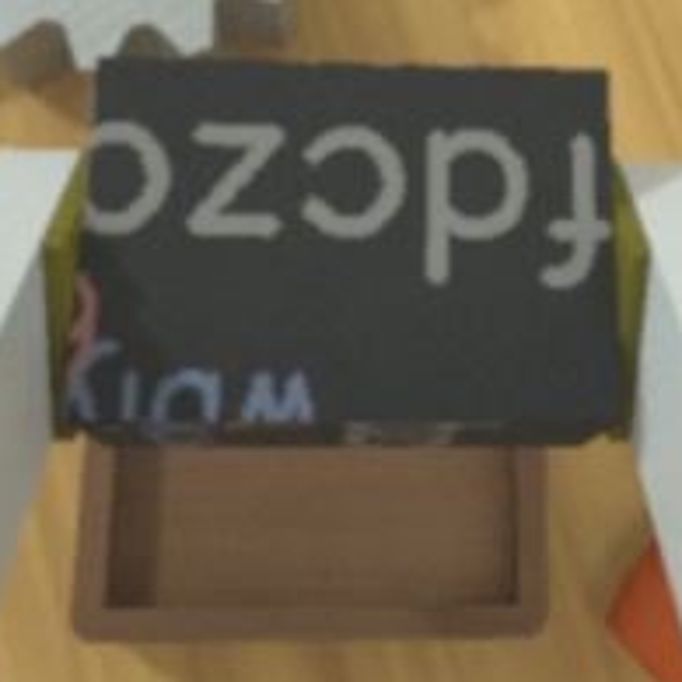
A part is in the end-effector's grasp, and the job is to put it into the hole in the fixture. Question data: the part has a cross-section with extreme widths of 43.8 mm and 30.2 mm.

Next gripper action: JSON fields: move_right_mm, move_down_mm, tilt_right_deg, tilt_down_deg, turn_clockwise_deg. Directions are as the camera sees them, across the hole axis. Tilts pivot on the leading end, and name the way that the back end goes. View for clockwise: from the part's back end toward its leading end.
{"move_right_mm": -3.2, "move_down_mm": 14.8, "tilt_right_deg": 0, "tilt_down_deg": 2, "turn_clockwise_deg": 0}
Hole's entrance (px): (317, 459)
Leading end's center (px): (351, 287)
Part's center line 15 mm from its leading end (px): (352, 254)
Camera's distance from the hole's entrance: 16.7 cm
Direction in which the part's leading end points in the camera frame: [-0.10, 0.34, 0.93]
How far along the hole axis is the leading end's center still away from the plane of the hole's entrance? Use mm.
Hard to tell from nearly end-on: probably 14 to 32 mm. A side view would help.
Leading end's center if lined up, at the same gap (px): (311, 445)
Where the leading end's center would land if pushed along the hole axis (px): (351, 325)
